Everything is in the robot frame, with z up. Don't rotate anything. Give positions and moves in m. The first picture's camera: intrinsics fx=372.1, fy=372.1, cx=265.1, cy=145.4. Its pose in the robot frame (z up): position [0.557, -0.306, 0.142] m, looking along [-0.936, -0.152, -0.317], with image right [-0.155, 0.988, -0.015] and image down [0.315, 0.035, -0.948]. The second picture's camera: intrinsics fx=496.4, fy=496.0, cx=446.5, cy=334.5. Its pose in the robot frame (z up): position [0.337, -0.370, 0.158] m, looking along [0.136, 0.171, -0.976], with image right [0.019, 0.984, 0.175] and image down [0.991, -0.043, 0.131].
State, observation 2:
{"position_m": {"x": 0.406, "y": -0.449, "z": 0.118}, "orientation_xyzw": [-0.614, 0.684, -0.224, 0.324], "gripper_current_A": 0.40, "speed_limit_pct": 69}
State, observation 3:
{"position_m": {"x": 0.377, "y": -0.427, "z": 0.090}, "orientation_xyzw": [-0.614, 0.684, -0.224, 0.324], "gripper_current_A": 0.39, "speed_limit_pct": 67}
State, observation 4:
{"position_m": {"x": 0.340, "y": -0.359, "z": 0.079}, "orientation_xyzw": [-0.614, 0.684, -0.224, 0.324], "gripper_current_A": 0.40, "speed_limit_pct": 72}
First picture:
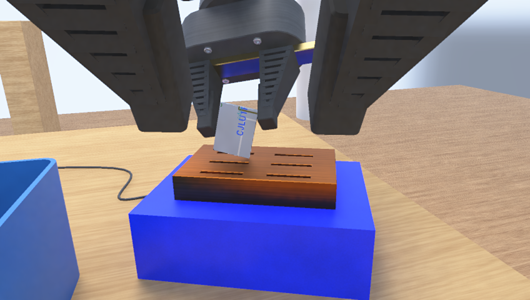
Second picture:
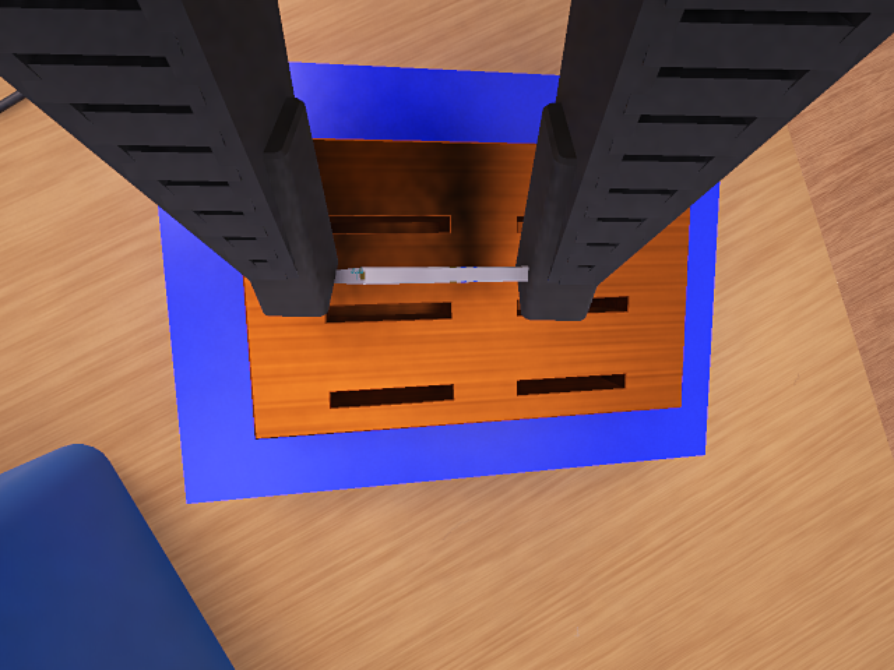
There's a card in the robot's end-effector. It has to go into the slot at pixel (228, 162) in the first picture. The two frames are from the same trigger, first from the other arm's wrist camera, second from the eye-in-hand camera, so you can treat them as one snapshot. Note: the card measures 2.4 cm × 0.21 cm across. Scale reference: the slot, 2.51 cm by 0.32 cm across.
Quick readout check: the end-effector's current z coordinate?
0.079

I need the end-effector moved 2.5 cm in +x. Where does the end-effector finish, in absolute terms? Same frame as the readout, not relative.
{"x": 0.365, "y": -0.359, "z": 0.079}

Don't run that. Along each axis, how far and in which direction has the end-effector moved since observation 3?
{"x": -0.037, "y": 0.068, "z": -0.011}
